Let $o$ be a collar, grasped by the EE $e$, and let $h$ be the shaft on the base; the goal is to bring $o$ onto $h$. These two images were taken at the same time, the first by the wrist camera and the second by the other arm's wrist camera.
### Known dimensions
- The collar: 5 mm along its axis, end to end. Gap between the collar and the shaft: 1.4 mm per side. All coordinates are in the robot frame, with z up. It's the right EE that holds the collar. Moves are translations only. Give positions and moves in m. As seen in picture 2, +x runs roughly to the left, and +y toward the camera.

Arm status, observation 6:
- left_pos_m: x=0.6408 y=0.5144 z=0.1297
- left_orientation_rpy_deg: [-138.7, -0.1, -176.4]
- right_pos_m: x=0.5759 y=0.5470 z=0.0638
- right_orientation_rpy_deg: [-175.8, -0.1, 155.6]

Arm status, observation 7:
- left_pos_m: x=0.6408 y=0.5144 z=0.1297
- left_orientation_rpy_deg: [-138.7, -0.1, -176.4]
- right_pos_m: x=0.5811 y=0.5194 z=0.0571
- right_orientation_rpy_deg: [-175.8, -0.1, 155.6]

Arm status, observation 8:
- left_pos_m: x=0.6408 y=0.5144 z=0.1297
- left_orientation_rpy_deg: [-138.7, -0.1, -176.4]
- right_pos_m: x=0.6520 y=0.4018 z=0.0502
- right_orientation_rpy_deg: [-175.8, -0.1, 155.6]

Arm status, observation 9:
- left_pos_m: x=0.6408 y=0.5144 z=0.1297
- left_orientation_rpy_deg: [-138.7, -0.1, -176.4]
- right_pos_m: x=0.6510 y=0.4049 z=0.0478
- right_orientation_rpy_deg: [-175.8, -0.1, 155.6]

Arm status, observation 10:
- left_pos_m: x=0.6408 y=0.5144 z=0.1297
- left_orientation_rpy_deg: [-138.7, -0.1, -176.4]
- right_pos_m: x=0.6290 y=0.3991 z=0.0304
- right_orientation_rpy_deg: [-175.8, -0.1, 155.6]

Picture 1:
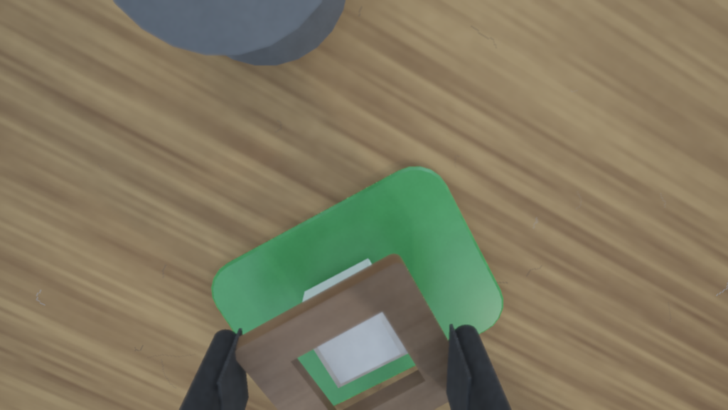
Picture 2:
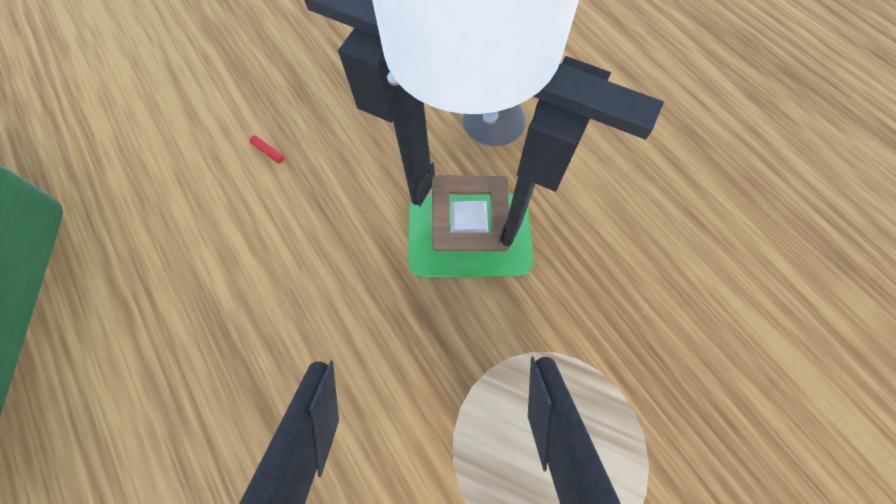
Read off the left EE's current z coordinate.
0.1297

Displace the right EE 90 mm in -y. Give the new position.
x=0.6290 y=0.3091 z=0.0304
